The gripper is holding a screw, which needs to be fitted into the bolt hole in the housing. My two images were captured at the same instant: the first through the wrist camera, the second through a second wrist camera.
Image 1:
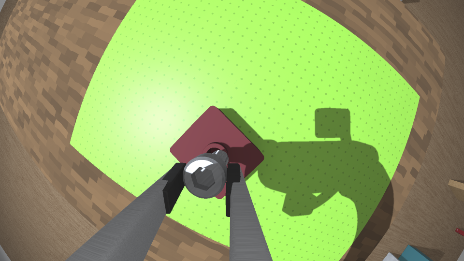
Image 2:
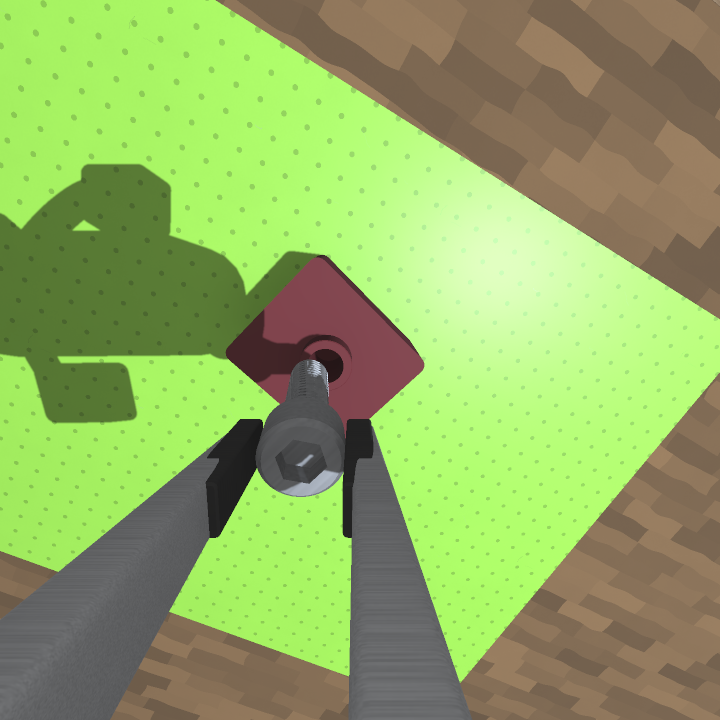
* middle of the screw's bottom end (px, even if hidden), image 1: (219, 158)
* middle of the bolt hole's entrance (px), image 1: (214, 156)
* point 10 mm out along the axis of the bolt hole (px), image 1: (213, 158)
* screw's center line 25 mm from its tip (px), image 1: (215, 164)
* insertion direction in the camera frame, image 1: [0.03, -0.05, 1.00]
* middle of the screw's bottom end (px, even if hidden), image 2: (309, 376)
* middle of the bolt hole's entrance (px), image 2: (325, 366)
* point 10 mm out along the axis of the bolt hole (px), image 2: (324, 373)
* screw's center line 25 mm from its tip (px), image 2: (307, 400)
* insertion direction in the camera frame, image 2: [-0.03, -0.28, 0.96]
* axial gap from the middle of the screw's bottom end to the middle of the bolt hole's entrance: 12.4 mm
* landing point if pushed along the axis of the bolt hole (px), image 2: (312, 366)
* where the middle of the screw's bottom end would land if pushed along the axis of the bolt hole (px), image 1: (221, 156)
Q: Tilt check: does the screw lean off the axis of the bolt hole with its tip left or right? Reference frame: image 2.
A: left
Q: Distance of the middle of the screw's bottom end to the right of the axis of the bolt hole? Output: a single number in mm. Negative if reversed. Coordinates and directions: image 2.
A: -6.0
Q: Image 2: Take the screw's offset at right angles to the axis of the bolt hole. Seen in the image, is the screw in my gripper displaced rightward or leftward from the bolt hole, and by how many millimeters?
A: Leftward, 6.0 mm
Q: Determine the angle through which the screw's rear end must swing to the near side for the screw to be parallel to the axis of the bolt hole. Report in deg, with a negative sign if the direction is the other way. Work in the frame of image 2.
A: 0
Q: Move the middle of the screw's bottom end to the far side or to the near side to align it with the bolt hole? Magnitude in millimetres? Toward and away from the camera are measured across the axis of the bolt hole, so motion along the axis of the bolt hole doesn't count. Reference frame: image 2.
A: 1.7 mm to the near side
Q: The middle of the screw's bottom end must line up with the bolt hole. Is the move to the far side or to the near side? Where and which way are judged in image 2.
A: near side
